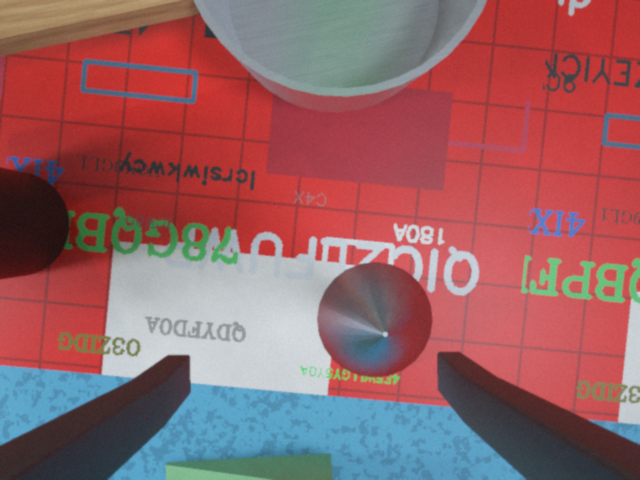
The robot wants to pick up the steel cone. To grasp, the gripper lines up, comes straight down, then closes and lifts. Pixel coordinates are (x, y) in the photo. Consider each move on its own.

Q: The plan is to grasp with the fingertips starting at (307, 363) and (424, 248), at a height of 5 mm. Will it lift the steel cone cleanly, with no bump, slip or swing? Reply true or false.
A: false

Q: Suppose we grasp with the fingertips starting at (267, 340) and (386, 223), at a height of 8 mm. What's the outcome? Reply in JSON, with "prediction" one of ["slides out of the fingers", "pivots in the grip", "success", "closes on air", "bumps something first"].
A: {"prediction": "closes on air"}
